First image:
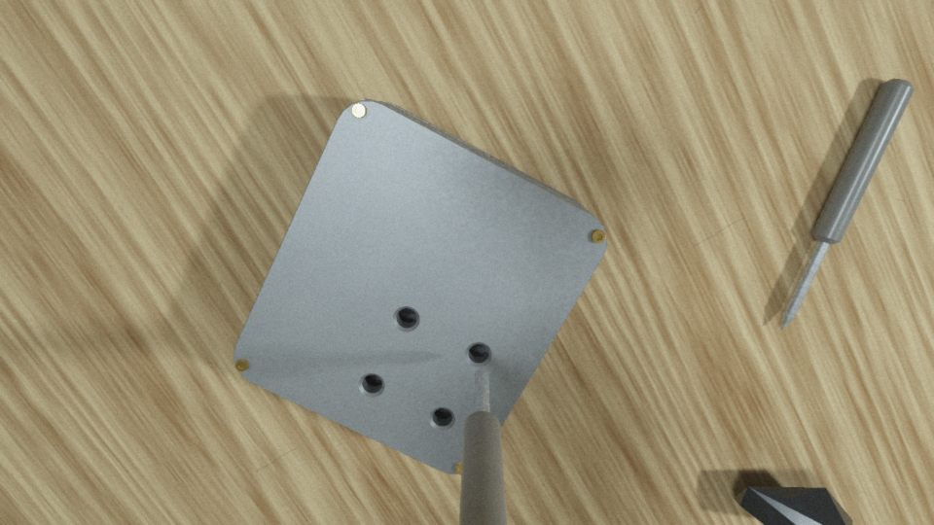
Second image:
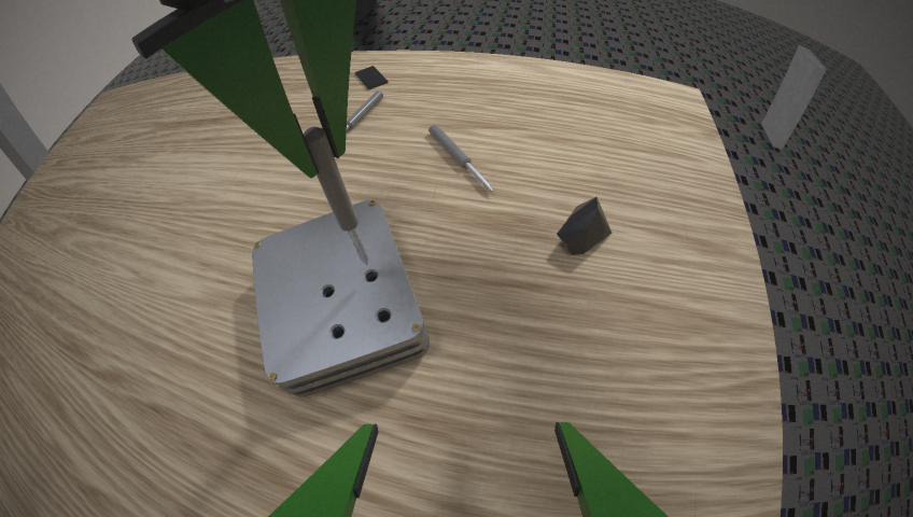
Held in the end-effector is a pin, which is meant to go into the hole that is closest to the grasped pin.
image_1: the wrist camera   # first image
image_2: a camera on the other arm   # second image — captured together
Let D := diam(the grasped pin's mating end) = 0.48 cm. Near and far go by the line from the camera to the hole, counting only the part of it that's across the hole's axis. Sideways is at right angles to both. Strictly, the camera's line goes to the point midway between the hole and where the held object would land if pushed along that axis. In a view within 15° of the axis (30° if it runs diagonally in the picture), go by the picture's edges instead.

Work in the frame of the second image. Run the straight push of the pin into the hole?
Yes. It's lined up and straight, so slide it straight in.

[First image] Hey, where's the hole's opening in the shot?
[478, 354]

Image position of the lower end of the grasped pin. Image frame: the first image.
[481, 367]

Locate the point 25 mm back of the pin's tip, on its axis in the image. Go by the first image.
[481, 401]

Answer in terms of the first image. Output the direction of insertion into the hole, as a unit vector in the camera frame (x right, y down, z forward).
[0.02, -0.25, 0.97]

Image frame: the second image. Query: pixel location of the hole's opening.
[370, 275]

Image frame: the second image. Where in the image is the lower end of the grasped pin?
[367, 264]

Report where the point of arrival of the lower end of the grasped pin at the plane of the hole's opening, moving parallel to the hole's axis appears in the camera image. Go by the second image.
[371, 274]

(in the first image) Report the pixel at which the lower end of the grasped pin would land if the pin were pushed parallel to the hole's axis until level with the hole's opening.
[481, 354]
